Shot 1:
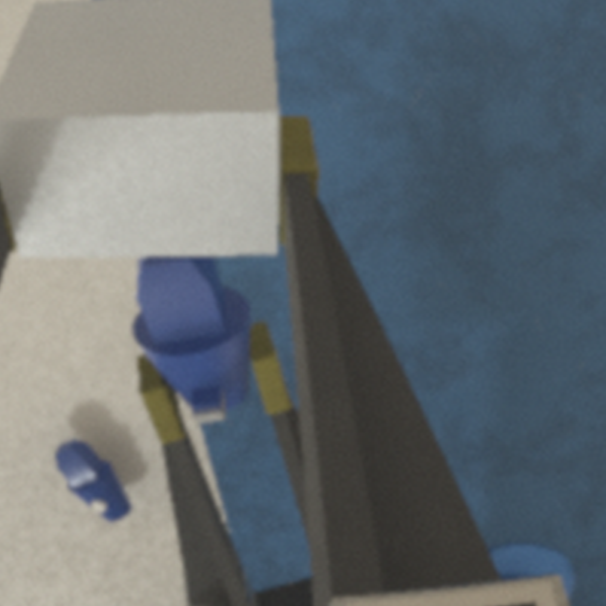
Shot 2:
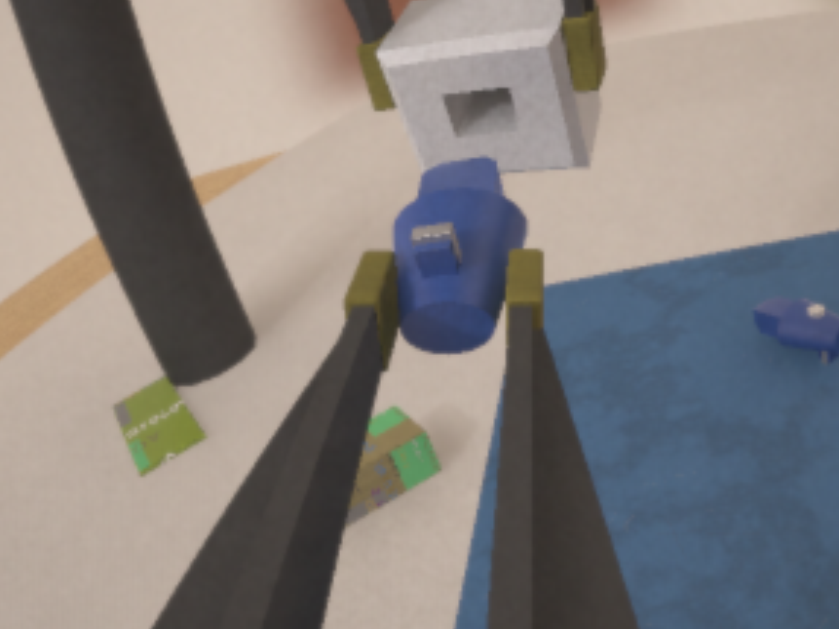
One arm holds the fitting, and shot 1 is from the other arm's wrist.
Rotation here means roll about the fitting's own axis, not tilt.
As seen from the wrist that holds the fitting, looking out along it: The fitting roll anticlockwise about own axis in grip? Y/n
Yes
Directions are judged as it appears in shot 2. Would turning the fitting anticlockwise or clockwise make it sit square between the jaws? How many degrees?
Clockwise, 9°
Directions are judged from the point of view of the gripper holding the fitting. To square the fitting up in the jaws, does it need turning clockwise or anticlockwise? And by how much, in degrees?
Clockwise, 9°
